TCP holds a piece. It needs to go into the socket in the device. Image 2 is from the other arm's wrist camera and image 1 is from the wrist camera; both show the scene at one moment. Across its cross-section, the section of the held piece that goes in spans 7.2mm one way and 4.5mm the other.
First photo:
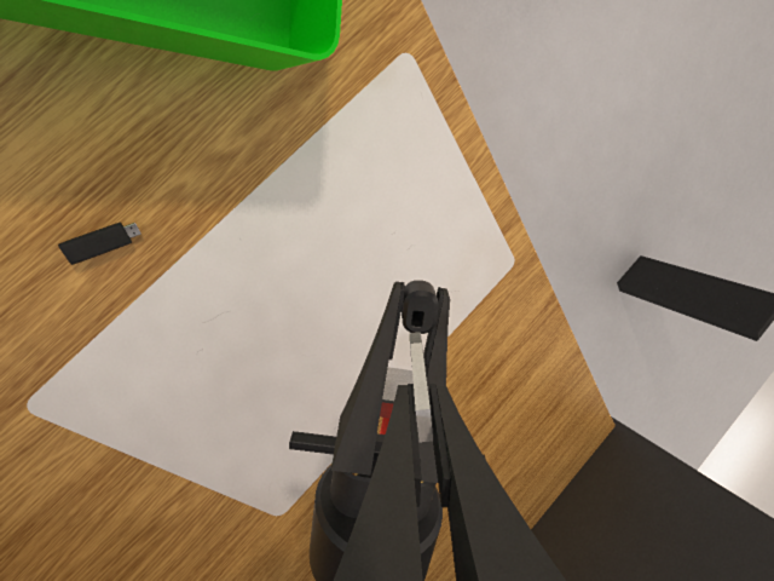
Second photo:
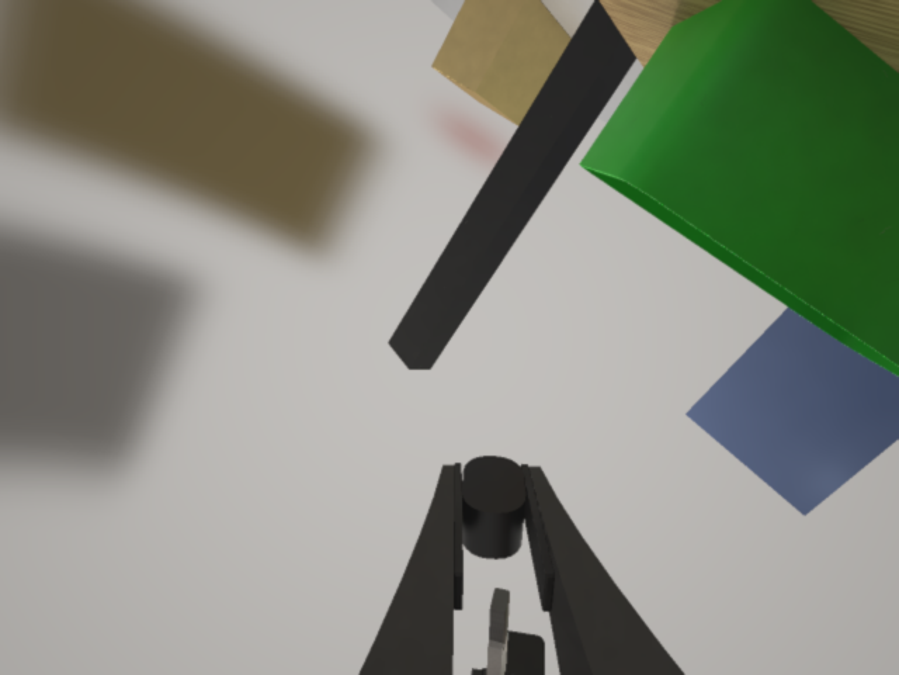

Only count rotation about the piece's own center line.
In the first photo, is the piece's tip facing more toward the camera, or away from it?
Away
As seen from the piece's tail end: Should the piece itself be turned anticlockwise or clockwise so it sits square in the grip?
Clockwise
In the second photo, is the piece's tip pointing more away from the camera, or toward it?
Toward
